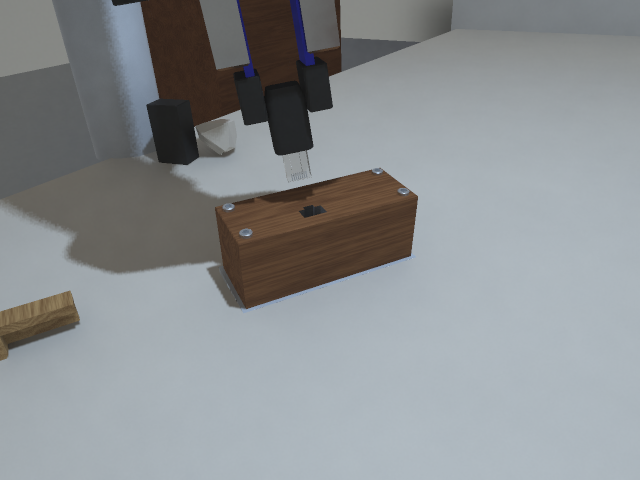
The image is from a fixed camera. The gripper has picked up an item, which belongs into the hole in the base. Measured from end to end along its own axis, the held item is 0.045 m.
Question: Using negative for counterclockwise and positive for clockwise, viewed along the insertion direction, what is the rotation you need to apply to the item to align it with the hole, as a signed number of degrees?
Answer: -16°
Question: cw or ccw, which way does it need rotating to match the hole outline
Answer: ccw
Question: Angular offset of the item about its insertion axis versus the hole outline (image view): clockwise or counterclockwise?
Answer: clockwise
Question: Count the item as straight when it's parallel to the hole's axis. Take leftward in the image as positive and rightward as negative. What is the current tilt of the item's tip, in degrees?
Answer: -8°
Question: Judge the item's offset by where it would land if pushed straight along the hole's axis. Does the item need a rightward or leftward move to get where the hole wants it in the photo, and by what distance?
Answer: Rightward, 6.3 mm
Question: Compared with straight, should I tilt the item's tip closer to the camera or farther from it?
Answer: Farther from the camera.
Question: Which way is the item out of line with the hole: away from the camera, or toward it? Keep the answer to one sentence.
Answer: It is out of line away from the camera.
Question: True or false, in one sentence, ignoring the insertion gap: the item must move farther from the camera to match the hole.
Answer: False, it must not move farther from the camera.
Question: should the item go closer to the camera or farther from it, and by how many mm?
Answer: closer to the camera, 11.7 mm
